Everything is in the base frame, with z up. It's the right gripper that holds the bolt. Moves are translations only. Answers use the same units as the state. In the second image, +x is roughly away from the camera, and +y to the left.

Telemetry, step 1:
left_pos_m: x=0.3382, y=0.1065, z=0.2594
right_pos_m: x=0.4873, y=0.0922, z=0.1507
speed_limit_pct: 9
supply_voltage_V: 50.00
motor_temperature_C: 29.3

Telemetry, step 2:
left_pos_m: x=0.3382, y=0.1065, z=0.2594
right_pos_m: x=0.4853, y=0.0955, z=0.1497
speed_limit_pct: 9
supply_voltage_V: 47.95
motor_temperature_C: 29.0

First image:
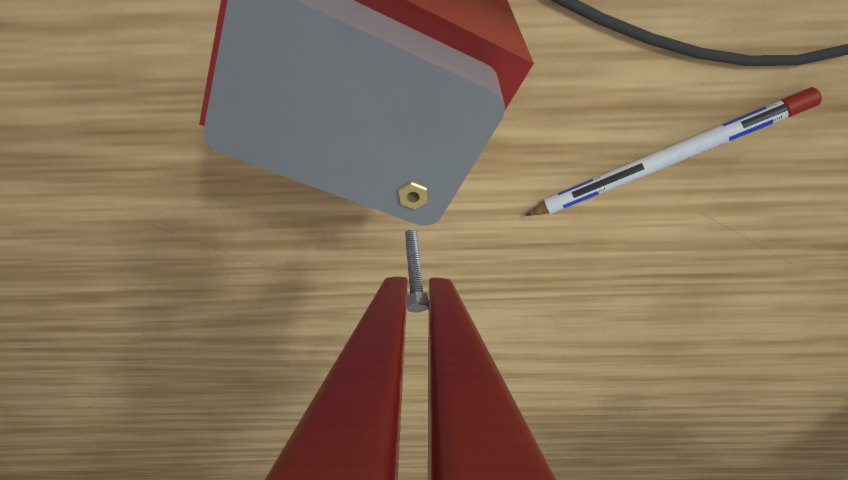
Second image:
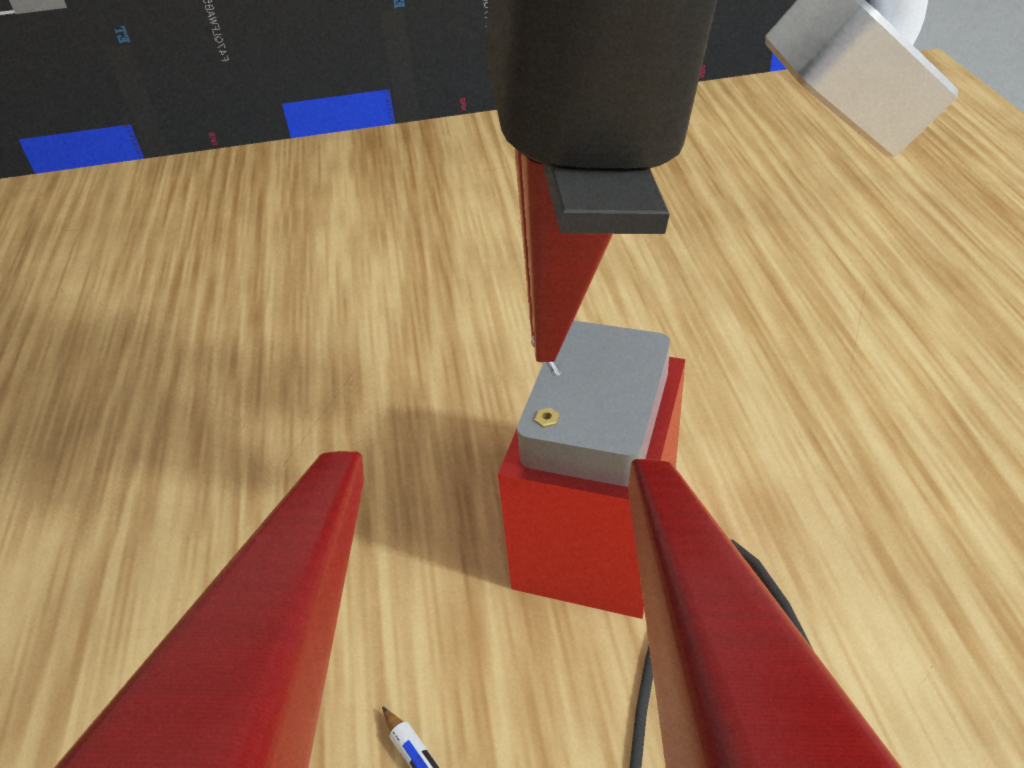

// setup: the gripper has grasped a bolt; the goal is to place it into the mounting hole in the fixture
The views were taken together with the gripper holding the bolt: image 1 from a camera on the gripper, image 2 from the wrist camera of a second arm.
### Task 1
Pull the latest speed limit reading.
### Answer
9%
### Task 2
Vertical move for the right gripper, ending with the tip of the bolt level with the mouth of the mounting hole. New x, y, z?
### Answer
x=0.4853, y=0.0955, z=0.1298
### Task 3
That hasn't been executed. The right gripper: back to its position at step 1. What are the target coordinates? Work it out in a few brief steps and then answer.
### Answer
Now at x=0.4853, y=0.0955, z=0.1497
Move by x=0.0020, y=-0.0033, z=0.0010
x: 0.4853 + 0.0020 = 0.4873
y: 0.0955 - 0.0033 = 0.0922
z: 0.1497 + 0.0010 = 0.1507
Answer: x=0.4873, y=0.0922, z=0.1507
